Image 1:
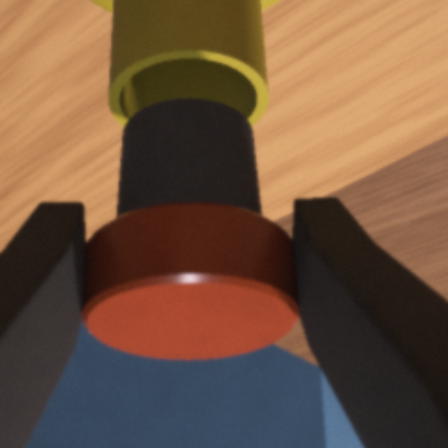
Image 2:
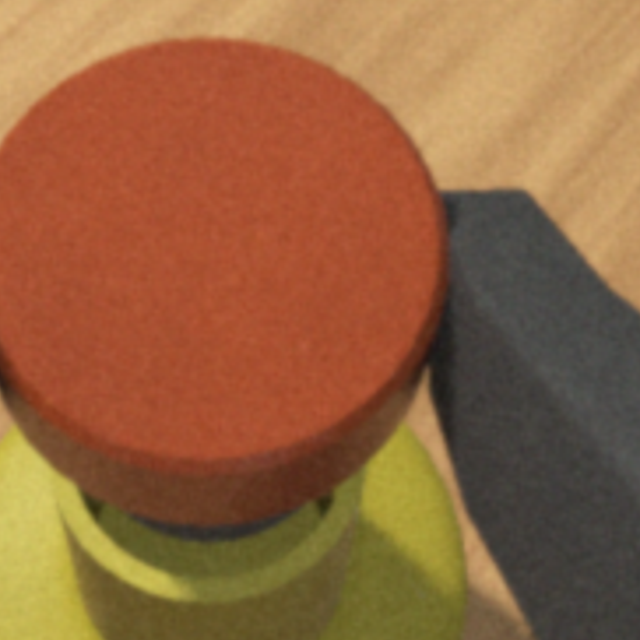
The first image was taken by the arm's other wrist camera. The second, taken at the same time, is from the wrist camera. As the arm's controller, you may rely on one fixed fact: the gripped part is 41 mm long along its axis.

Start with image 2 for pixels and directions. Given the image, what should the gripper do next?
It's lined up and straight, so guide it straight in.
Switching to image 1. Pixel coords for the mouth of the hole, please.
x=188, y=101
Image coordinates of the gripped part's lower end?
x=187, y=137
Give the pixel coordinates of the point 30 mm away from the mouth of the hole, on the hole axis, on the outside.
x=190, y=230
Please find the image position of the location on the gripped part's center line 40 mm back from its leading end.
x=190, y=322
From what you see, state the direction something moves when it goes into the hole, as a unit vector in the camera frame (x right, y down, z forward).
[-0.02, -0.86, 0.51]
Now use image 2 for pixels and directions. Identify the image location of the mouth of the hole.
x=208, y=442
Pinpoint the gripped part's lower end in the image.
x=210, y=413
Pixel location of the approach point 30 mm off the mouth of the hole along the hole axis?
x=206, y=331
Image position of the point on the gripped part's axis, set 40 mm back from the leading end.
x=207, y=240
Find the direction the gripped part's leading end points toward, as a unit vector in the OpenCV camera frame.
[0.00, 0.46, 0.89]
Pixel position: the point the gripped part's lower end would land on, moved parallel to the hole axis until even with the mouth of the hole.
x=210, y=442
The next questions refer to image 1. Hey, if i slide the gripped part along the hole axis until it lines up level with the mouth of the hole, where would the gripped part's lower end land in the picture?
x=187, y=101
